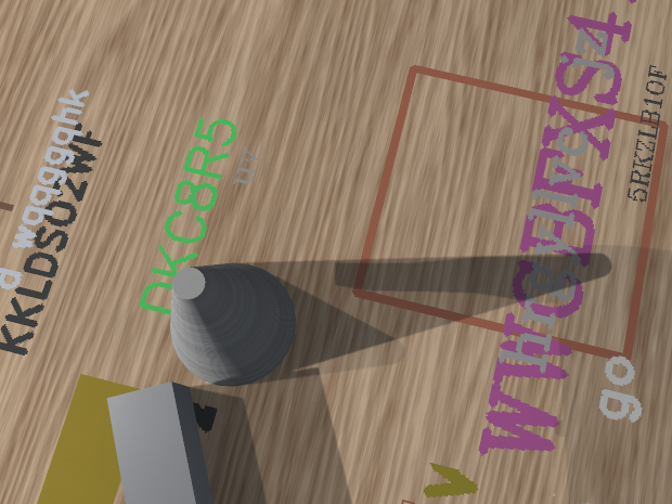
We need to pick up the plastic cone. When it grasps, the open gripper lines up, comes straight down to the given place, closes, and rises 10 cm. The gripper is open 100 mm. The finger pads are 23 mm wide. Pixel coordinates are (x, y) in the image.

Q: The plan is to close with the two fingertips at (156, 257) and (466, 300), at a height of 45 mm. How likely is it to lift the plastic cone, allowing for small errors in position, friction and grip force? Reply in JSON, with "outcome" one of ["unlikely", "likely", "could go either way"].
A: {"outcome": "could go either way"}
